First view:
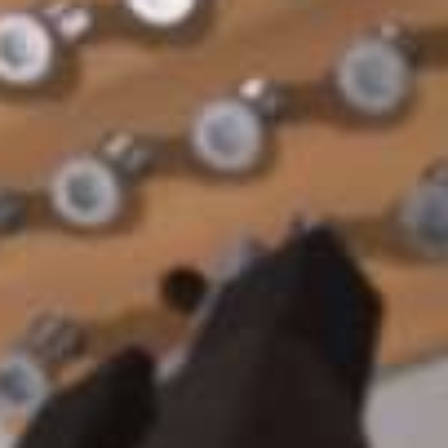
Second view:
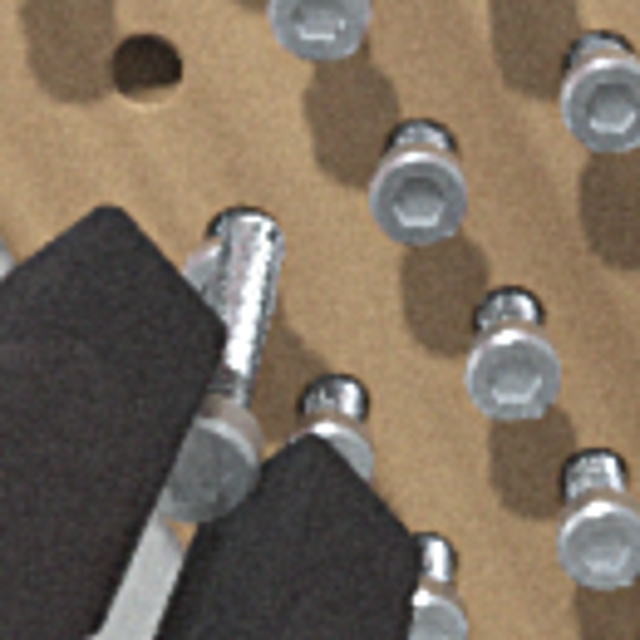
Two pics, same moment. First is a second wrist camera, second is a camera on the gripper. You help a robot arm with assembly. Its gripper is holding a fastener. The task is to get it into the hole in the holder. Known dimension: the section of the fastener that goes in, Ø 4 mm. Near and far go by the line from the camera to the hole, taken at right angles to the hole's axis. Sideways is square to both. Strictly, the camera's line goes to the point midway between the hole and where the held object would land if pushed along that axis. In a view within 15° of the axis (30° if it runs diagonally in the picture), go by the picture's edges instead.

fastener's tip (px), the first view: (247, 256)
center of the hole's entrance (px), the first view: (185, 292)
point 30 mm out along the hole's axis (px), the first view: (65, 441)
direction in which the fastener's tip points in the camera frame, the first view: [-0.05, -0.20, 0.98]
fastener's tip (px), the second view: (253, 242)
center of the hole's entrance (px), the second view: (145, 71)
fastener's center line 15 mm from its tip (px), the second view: (222, 366)
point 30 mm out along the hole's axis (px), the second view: (59, 221)
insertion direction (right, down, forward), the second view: [-0.09, -0.20, 0.98]
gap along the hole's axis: 10.5 mm
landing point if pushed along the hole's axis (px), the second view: (268, 189)
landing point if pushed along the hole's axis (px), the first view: (276, 218)

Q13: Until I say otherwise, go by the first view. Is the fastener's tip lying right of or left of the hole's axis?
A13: right

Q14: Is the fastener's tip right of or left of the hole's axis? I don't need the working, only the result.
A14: right

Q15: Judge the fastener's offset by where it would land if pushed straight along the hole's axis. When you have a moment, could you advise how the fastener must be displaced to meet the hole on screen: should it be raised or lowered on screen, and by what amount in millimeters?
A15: Lowered, 7.3 mm

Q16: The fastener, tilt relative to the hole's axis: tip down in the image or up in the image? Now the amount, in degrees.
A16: Hard to tell from this view: somewhere between 22° up and 13° down. A closer look or another angle would help.

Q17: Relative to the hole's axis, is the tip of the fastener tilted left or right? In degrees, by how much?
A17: Unclear from this view: probably between 34° left and 3° right. I'd look again from closer, or from another side.

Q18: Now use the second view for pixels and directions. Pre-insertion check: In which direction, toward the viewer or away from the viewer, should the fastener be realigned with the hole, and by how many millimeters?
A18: Toward the viewer, 4.5 mm
